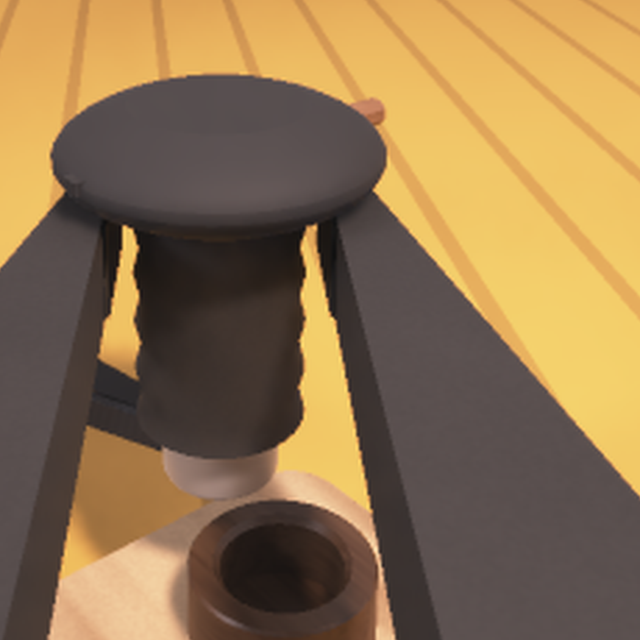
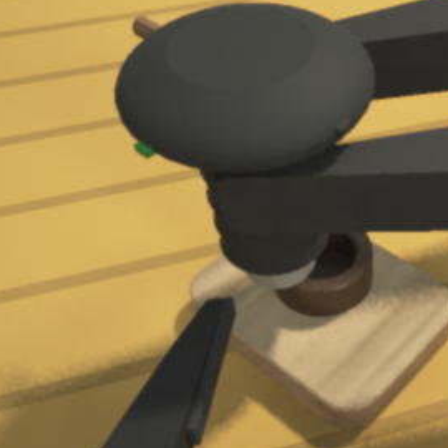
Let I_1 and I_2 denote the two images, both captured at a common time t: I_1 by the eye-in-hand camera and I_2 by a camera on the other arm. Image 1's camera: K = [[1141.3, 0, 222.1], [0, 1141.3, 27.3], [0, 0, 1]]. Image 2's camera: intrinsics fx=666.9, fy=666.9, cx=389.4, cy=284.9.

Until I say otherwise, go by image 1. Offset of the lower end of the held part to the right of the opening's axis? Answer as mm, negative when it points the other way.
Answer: -8.6
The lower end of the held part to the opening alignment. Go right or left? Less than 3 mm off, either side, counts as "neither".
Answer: right
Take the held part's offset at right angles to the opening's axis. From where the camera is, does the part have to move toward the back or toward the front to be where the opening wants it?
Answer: front
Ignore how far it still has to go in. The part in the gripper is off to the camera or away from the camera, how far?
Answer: Away from the camera, 10.3 mm.
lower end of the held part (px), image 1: (220, 464)
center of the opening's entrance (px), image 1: (282, 560)
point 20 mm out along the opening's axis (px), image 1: (283, 432)
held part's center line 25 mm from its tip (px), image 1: (219, 307)
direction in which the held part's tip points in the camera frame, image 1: [0.00, 0.96, 0.26]
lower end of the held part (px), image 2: (279, 262)
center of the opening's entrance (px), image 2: (320, 250)
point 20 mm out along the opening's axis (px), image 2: (314, 190)
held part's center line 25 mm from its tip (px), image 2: (265, 180)
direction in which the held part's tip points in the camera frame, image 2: [-0.02, 0.62, 0.78]
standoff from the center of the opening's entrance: 7.6 mm
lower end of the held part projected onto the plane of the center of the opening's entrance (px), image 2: (282, 283)
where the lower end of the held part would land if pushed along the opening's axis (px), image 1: (220, 509)
